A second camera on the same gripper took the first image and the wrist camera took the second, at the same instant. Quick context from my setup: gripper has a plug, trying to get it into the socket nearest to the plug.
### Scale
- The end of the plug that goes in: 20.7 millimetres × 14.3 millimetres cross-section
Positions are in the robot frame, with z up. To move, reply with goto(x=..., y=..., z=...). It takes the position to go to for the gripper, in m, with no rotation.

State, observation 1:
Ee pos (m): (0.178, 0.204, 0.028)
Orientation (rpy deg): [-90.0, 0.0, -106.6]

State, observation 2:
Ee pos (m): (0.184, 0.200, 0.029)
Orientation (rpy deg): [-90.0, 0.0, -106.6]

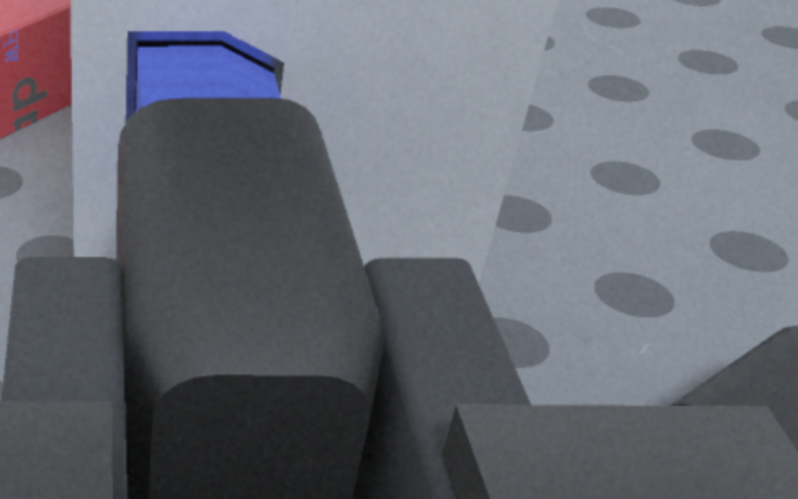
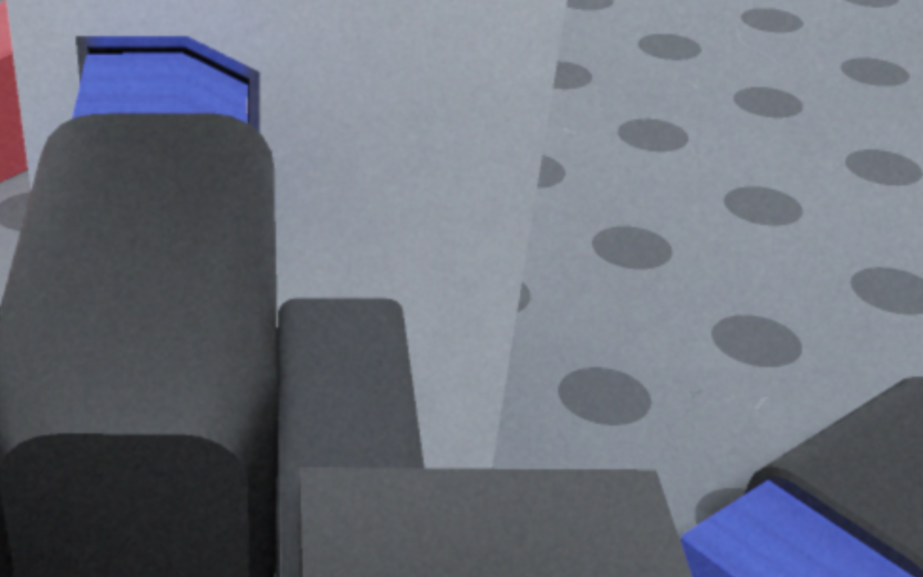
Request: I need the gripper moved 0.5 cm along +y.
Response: goto(x=0.184, y=0.205, z=0.029)
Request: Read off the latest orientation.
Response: [-90.0, 0.0, -106.6]
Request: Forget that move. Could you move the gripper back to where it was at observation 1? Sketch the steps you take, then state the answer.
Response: Now at (0.184, 0.200, 0.029)
Move by (-0.006, 0.004, -0.001)
x: 0.184 - 0.006 = 0.178
y: 0.200 + 0.004 = 0.204
z: 0.029 - 0.001 = 0.028
Answer: goto(x=0.178, y=0.204, z=0.028)
